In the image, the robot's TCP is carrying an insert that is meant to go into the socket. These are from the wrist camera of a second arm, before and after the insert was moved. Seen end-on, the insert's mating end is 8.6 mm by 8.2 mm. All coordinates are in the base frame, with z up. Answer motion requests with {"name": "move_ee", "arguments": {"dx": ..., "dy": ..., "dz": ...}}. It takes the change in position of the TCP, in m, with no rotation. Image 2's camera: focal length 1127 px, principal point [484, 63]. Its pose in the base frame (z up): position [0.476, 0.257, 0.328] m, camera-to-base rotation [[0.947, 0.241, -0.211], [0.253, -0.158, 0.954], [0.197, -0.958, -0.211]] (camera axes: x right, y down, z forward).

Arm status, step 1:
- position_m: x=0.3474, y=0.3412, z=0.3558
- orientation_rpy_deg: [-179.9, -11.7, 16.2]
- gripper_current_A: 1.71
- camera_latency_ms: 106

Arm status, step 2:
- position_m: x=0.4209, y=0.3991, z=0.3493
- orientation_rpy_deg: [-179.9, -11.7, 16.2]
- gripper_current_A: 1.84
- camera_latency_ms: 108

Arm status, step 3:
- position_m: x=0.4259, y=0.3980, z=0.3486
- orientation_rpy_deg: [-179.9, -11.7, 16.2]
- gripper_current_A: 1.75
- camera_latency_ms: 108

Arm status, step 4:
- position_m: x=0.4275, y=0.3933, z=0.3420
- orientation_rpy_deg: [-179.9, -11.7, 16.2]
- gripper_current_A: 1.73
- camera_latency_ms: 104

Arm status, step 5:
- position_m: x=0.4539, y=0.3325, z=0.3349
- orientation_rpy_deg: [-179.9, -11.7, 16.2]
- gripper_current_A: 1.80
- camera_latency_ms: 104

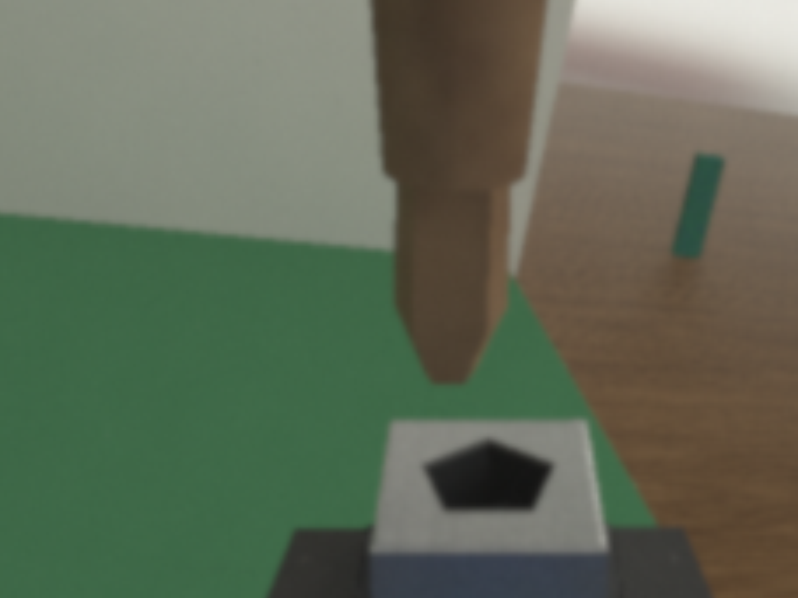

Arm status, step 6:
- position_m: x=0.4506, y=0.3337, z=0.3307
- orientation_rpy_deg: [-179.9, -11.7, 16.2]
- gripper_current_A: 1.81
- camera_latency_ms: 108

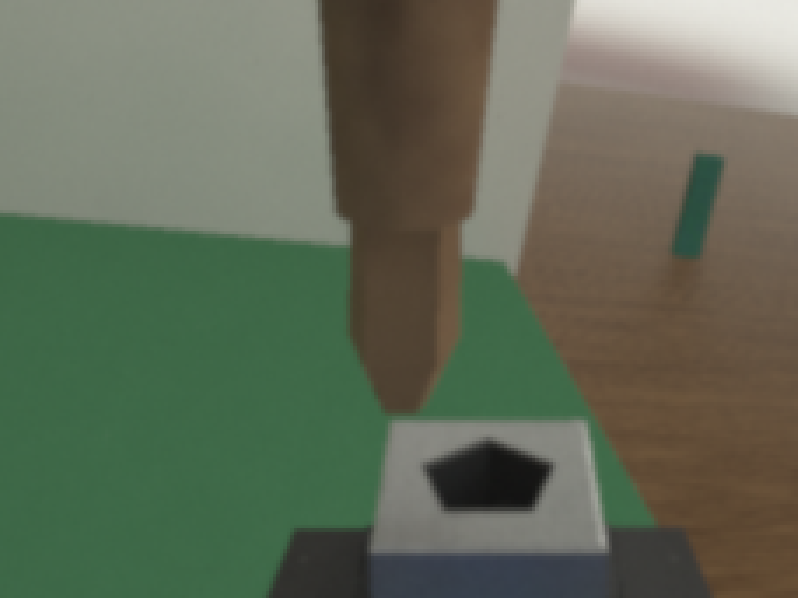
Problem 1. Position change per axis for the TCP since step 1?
x=0.1032, y=-0.0075, z=-0.0251
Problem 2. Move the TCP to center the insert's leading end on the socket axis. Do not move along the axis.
{"name": "move_ee", "arguments": {"dx": 0.0063, "dy": 0.0016, "dz": 0.0013}}
